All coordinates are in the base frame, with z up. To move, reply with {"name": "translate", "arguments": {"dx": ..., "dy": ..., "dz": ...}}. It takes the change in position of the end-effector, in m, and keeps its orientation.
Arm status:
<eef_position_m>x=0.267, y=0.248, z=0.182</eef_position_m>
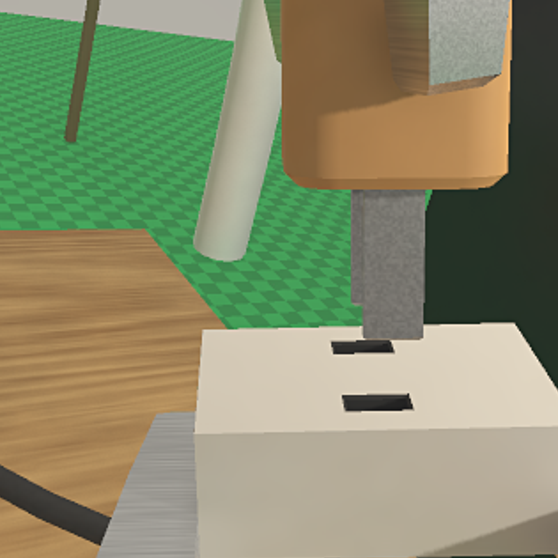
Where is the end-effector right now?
x=0.267, y=0.248, z=0.182
